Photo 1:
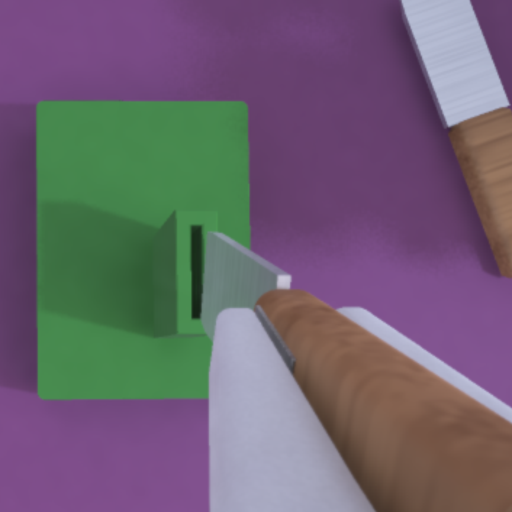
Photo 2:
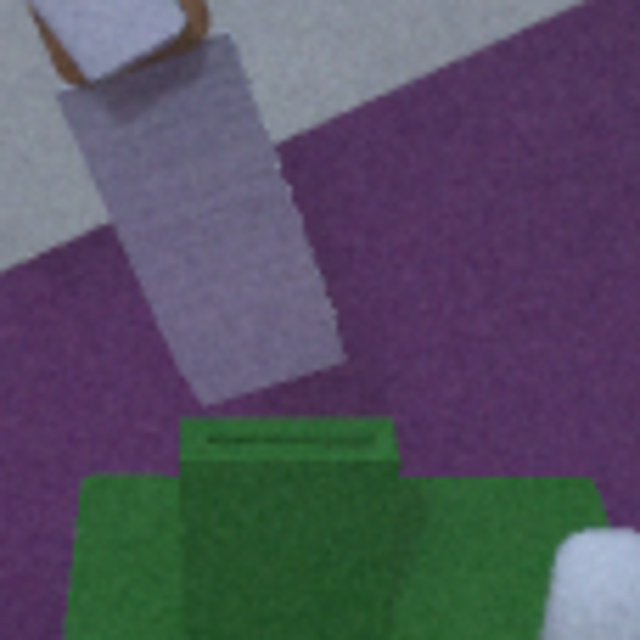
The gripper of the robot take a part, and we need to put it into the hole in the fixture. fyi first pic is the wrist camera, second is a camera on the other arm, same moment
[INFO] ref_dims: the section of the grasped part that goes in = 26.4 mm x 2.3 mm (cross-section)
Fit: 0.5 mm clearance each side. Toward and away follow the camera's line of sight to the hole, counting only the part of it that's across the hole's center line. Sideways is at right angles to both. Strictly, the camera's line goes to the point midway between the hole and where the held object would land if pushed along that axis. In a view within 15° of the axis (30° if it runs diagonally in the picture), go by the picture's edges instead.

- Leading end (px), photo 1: [206, 276]
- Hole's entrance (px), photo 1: [197, 271]
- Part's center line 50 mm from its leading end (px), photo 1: [266, 335]
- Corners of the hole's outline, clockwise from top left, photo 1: [190, 224], [202, 224], [203, 318], [192, 318]
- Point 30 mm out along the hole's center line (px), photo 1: [226, 253]
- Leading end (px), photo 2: [273, 382]
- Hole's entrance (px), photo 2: [289, 437]
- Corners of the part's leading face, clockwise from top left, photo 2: [203, 403], [344, 358], [344, 362], [203, 407]
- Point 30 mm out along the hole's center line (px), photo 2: [294, 275]
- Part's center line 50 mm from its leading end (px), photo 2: [156, 97]
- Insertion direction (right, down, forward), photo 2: [-0.05, 0.78, 0.63]
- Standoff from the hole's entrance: 11 mm
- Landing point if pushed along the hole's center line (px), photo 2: [272, 437]
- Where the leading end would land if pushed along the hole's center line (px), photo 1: [197, 281]

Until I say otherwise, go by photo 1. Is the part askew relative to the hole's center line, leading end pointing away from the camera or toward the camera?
Away

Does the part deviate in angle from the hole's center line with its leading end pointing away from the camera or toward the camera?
Away

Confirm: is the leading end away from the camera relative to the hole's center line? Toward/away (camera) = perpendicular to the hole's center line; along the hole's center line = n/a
No

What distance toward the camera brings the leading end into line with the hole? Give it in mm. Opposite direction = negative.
-2

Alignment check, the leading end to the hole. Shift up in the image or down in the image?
Up

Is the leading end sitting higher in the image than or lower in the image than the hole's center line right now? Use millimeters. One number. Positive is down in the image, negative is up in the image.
3

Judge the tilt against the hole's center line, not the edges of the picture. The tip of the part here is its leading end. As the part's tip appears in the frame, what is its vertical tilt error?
Tip tilted up

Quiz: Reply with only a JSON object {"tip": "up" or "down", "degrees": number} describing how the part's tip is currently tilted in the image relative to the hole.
{"tip": "up", "degrees": 18}
